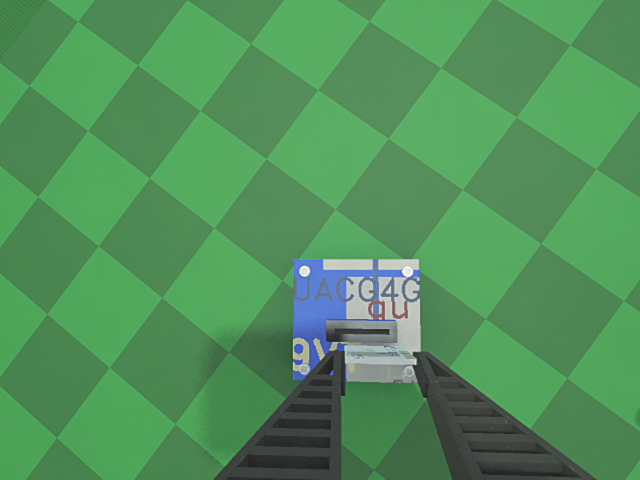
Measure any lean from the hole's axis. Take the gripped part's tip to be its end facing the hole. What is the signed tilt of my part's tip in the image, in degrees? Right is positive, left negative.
-2°
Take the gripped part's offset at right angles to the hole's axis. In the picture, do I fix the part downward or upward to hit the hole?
Fix it upward in the picture.
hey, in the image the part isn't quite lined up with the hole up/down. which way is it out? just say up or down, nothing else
down
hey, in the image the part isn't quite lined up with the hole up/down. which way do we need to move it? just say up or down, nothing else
up
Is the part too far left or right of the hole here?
right
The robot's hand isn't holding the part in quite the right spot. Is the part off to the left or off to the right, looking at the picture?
It's off to the right.
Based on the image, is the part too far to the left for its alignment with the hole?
No
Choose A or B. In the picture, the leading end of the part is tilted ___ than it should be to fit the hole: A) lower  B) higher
A
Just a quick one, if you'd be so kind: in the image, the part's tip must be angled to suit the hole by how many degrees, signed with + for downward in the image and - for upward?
-4°
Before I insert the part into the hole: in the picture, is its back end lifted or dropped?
Lifted
